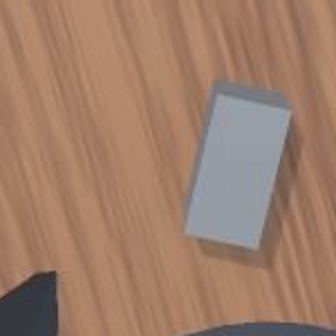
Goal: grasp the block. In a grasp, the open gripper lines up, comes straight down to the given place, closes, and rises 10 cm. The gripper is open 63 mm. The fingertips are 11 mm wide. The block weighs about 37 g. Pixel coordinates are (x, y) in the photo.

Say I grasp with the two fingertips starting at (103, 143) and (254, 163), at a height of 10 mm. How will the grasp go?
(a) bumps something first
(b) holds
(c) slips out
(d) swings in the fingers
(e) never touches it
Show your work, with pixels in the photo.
Way in: a finger hits the block at (259, 164).
Answer: a
